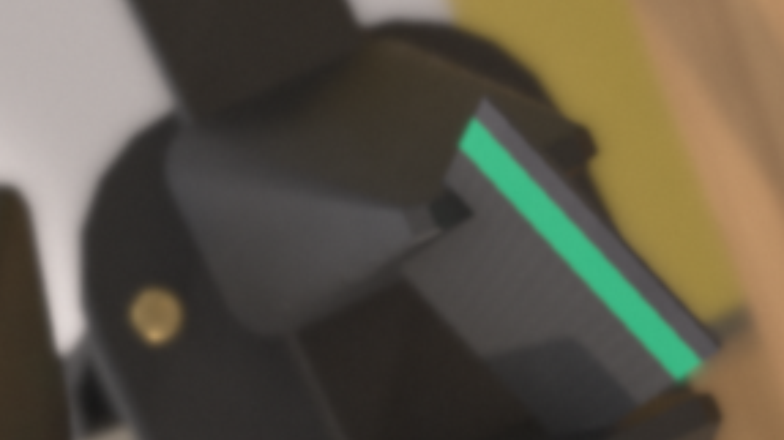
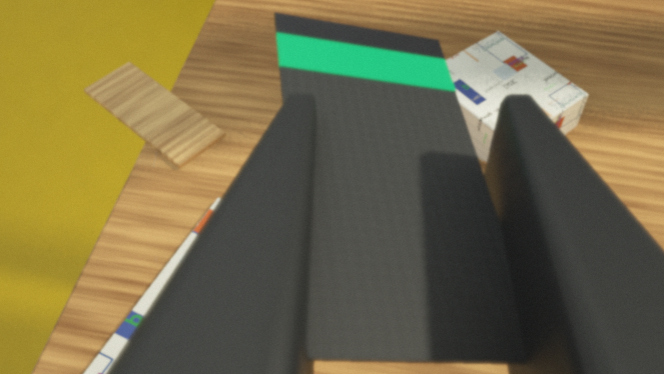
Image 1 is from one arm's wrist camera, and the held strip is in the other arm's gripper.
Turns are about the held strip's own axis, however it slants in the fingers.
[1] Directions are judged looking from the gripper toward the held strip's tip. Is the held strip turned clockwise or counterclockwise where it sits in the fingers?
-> Clockwise
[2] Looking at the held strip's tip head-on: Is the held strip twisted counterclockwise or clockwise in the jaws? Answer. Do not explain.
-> Counterclockwise
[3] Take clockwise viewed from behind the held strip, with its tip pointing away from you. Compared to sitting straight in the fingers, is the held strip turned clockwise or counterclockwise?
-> Clockwise
